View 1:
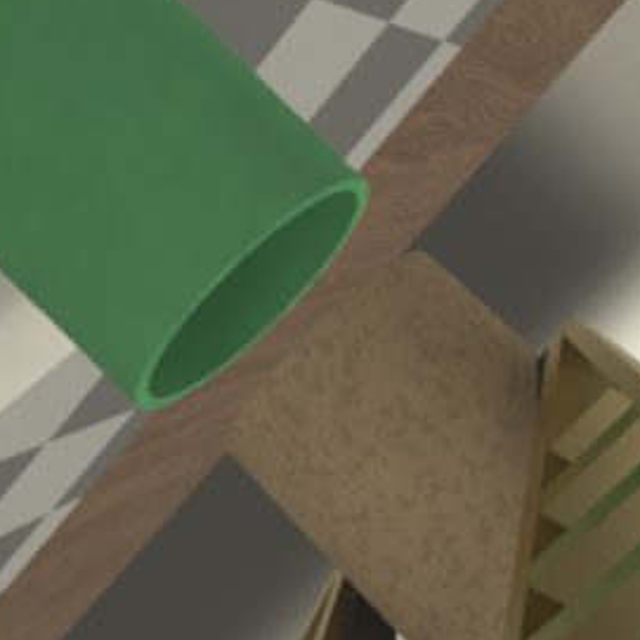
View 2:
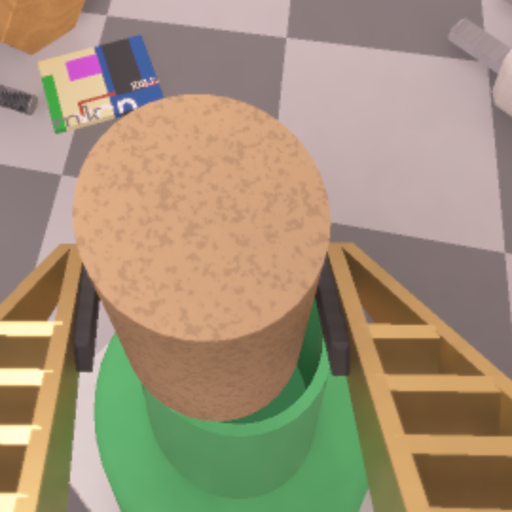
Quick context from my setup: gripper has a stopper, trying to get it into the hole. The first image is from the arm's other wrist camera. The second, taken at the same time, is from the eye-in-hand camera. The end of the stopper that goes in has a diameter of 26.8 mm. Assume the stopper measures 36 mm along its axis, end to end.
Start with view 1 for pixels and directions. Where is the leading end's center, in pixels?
[328, 352]

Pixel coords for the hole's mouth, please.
[256, 296]

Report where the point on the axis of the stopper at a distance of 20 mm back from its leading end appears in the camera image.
[485, 505]

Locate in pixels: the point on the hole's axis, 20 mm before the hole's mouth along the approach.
[406, 444]

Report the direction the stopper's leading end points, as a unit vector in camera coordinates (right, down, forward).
[-0.71, -0.70, 0.05]

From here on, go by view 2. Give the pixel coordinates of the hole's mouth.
[229, 322]

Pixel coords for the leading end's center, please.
[209, 319]

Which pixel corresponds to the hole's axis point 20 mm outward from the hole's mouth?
[229, 267]

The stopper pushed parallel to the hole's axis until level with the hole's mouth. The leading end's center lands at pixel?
[210, 342]

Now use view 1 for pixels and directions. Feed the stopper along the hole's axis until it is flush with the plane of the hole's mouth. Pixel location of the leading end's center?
[256, 281]

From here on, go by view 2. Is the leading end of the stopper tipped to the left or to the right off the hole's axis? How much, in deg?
right, 1°

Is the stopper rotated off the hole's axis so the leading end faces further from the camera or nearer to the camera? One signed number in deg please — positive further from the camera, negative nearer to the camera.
1

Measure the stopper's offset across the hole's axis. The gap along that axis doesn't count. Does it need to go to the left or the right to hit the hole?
right

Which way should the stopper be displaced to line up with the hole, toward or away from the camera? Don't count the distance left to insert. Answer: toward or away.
away

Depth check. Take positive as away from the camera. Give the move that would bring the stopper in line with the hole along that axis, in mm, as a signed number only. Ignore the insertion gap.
+3

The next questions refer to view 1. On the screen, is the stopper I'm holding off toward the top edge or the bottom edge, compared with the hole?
top
